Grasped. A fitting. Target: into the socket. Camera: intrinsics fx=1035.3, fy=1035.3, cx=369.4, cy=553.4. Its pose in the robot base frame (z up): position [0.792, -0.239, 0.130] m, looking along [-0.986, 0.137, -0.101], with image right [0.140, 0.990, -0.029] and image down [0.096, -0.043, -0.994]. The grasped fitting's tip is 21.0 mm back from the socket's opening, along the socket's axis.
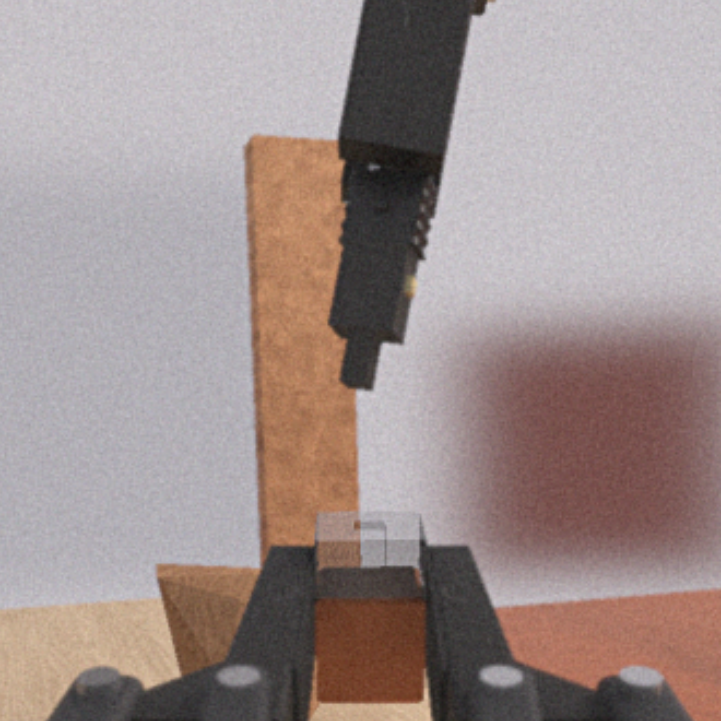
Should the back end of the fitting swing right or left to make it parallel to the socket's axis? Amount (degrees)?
Left, 11°
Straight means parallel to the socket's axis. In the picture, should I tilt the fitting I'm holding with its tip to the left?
No
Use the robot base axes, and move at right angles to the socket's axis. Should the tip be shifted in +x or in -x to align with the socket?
+x
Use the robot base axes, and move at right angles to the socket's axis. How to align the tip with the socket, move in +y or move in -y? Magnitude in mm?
+y, 1.7 mm
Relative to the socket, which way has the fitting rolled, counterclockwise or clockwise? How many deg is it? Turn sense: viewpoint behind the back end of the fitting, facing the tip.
Unclear from this view: probably between 31° clockwise and 6° counterclockwise. A closer look or another angle would help.
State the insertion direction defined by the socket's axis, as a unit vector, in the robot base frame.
[-0.20, 0.00, -0.98]
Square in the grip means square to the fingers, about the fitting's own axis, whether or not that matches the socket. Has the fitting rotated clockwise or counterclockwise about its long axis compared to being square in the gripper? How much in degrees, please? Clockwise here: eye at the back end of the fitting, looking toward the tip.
Hard to tell from this view: probably between 38° clockwise and 2° clockwise. I'd look again from closer, or from another side.
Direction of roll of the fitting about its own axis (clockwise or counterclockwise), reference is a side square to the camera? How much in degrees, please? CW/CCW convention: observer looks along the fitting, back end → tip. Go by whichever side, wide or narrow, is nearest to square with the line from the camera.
Unclear from this view: somewhere between 39° clockwise and 2° clockwise. I'd look again from closer, or from another side.
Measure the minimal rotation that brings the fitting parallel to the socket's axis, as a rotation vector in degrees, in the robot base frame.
[14, 21, -3]
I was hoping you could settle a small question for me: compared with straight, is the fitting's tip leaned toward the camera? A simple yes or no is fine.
Yes
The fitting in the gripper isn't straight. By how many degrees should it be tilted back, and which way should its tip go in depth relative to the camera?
23°, tip away from the camera
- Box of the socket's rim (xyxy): [353, 521, 385, 529]
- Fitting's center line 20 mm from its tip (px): (380, 258)
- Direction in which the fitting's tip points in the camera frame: [-0.18, 0.98, -0.10]
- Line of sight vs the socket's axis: 75°
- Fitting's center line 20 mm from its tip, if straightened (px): (355, 246)
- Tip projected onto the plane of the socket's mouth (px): (356, 521)
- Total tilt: 25°
